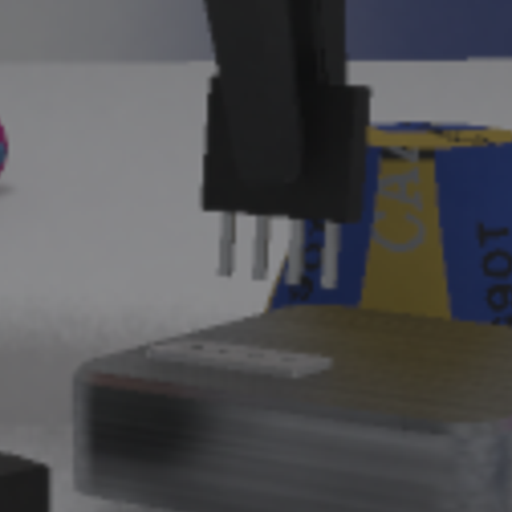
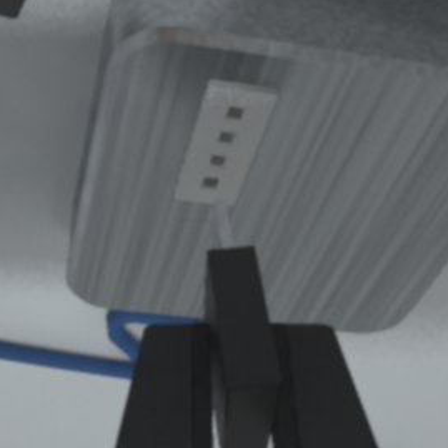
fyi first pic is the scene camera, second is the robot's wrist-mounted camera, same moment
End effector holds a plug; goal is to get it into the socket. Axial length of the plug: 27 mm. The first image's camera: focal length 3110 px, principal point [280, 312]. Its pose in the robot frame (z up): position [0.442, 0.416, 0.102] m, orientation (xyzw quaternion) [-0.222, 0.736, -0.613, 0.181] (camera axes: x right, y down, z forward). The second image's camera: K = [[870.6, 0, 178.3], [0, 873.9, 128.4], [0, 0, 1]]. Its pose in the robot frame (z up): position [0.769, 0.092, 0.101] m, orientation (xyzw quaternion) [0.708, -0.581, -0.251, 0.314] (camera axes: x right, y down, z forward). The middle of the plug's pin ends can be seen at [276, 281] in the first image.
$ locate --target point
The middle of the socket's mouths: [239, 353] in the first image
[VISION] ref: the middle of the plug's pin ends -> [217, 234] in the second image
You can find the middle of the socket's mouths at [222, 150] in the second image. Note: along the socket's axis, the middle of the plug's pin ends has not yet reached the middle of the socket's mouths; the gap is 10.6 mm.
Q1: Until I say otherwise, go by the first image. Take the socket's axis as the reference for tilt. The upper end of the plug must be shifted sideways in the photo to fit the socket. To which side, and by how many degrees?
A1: Left, 3.6°
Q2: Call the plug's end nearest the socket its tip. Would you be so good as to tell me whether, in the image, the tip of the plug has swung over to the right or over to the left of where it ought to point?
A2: It has swung 3.6° over to the left.
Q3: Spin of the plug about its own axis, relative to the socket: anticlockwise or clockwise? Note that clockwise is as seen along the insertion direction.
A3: anticlockwise
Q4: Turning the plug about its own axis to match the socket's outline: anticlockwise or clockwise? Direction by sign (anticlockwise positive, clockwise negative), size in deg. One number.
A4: -11.5
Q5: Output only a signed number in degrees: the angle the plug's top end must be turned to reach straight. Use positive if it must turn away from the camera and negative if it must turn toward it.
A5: -4.9
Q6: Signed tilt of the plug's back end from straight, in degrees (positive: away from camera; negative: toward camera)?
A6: +4.9°
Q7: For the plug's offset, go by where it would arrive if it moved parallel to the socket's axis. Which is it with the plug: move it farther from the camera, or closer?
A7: Move it farther from the camera, 3 mm.
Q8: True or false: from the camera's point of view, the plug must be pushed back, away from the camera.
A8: True
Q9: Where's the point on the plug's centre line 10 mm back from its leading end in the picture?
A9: [281, 209]
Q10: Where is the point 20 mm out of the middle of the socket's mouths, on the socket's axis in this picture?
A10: [240, 210]
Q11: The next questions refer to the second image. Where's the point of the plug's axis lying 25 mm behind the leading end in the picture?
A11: [246, 405]
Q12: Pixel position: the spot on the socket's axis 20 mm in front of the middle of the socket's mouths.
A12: [228, 268]
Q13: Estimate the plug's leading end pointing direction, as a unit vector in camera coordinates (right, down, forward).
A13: [-0.11, -0.75, 0.65]
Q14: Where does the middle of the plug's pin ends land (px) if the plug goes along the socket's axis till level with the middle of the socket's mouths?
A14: [214, 176]
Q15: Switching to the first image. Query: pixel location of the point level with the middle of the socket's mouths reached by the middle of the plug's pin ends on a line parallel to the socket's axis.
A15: [276, 358]
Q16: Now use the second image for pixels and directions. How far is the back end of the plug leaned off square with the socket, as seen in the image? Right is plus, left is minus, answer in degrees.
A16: 5.7°
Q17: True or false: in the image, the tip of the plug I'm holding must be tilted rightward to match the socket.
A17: True
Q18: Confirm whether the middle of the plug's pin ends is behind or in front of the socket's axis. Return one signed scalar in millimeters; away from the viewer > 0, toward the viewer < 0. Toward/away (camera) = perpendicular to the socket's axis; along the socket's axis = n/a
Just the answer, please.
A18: 6
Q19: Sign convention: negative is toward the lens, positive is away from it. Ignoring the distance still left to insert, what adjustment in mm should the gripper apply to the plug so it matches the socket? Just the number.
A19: -6
